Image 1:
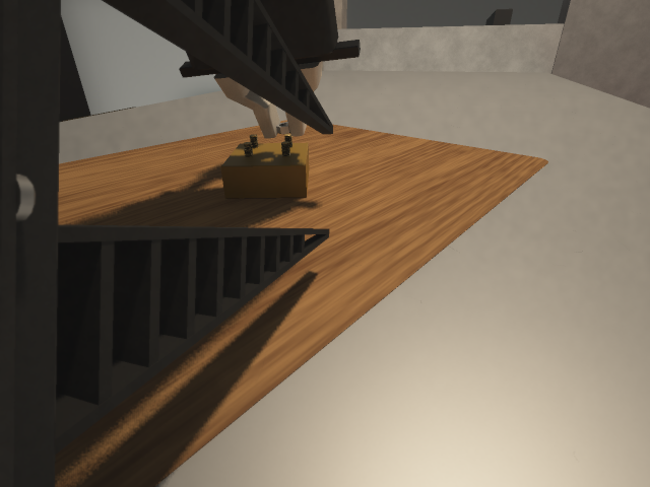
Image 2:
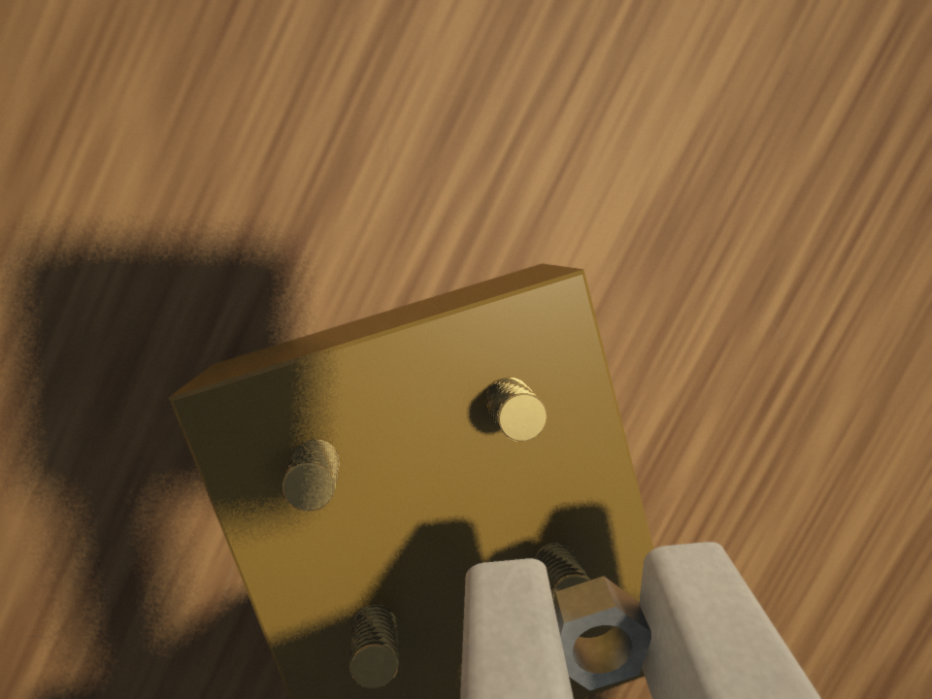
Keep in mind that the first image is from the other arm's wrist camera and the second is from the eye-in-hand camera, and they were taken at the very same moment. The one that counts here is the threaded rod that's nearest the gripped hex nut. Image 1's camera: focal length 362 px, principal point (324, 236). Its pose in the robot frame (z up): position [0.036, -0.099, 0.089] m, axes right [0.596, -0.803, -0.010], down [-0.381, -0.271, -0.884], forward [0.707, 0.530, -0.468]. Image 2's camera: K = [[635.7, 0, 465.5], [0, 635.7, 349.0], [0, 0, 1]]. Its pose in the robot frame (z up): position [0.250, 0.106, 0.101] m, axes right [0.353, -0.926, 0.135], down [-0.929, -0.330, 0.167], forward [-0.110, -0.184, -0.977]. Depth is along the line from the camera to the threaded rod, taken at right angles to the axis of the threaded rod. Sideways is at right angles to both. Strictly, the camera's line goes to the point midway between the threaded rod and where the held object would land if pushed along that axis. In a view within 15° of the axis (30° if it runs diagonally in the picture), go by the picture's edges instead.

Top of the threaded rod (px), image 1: (285, 142)
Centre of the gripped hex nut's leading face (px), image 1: (285, 131)
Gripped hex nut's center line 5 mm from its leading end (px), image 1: (284, 124)
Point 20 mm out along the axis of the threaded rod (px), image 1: (283, 111)
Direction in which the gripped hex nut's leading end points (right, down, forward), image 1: [0.13, 0.81, 0.57]
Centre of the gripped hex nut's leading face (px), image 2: (591, 615)
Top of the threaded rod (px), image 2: (574, 597)
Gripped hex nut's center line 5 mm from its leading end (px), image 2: (602, 648)
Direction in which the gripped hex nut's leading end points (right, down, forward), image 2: [-0.05, -0.31, 0.95]
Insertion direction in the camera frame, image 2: [-0.13, -0.17, 0.98]
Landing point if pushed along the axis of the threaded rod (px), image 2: (573, 584)
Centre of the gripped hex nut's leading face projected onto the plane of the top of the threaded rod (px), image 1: (286, 141)
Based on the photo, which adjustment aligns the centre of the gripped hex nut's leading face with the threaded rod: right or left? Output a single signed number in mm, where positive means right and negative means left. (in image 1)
-1
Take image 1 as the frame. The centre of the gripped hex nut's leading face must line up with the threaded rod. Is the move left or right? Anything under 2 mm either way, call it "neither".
neither
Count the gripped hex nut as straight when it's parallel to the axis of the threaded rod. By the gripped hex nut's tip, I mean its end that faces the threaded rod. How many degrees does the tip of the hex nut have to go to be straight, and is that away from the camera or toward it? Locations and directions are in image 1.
6°, toward the camera
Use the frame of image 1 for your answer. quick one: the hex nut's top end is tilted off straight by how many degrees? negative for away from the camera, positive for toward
+6°
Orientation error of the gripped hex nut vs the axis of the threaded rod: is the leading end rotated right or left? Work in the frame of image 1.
Right
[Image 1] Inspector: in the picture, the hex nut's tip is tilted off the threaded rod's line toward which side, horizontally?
Right
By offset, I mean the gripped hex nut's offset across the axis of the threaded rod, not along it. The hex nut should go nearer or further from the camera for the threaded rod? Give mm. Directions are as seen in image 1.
Nearer, 2 mm.
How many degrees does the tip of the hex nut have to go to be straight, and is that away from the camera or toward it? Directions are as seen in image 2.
5°, away from the camera
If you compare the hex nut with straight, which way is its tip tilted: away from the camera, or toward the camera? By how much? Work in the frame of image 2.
Toward the camera, 5 degrees
